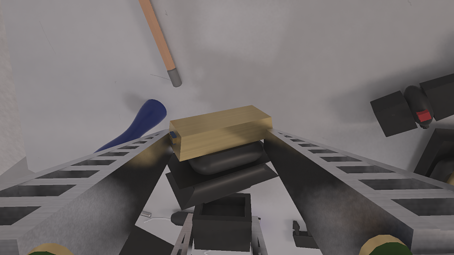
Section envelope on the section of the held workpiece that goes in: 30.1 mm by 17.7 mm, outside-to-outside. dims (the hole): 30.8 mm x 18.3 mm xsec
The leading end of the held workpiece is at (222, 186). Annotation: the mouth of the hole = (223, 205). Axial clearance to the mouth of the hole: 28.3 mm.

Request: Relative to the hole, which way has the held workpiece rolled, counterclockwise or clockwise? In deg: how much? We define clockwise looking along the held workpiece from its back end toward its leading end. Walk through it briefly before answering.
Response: Across its leading end, its midline runs from (199, 194) to (242, 179)
Matched to the hole, that would run from (198, 185) to (246, 187)
So it's rolled about 30° counterclockwise
Answer: Counterclockwise, 30 degrees

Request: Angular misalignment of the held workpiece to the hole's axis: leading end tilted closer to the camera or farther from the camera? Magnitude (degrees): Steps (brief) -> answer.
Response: If it were straight, the held workpiece would be seen about 49° from end-on
It's seen about 49° from end-on
Its back end leans 49 - 49 = 0°
Answer: 0 degrees

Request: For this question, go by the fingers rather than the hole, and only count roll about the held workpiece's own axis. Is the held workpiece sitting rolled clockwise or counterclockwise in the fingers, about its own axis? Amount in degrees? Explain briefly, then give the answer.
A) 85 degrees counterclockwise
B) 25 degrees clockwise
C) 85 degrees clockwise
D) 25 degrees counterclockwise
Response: Across its leading end, its midline runs from (199, 194) to (242, 179)
Square in the fingers, that would run from (197, 186) to (246, 186)
So it's rolled about 25° counterclockwise
Answer: D

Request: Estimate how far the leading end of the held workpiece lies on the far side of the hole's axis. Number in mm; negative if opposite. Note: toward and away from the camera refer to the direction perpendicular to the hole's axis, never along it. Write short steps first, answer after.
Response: Leading end at (222, 186), hole at (223, 205)
Gap along the axis ≈ 28.3 mm
Pushed straight in, it lands at (222, 220)
Its miss has a component of 15.0 px closer to the camera
Scale that way ≈ 1.14 px/mm
Offset = 15.0 / 1.14 = 13.2 mm
Answer: -13.2
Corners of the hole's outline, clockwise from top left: (202, 195), (245, 197), (245, 216), (199, 214)
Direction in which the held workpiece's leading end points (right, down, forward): [-0.01, 0.89, 0.45]
